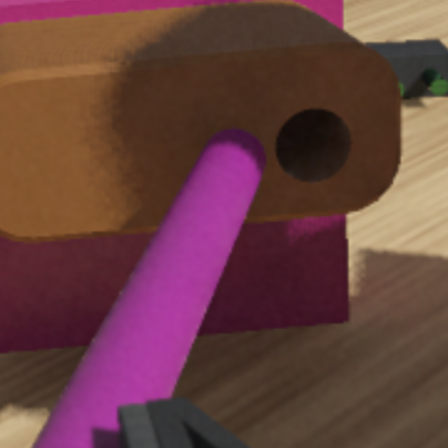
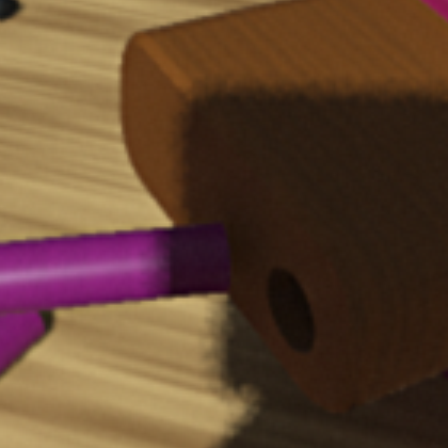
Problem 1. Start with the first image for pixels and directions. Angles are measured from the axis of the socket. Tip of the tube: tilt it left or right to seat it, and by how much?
Left by 18.5°
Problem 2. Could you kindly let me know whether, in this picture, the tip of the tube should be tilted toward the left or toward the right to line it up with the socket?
The tip should be tilted toward the left.
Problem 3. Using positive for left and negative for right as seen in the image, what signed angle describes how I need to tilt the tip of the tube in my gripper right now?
18.5°
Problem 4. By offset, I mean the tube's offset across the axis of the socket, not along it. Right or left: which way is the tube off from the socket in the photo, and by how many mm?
Left, 11.9 mm
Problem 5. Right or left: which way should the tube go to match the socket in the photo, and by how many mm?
Right, 11.9 mm
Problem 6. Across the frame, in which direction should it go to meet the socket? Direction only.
right
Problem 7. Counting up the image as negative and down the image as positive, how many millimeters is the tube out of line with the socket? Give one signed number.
+1.2 mm
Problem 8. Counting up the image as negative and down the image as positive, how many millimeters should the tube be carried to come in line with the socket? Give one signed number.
-1.2 mm
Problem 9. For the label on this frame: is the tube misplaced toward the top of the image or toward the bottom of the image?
Bottom
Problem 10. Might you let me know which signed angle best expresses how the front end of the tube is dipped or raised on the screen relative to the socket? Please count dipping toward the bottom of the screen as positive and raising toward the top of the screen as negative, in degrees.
-1.8°
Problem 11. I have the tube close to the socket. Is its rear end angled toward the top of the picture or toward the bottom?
Bottom
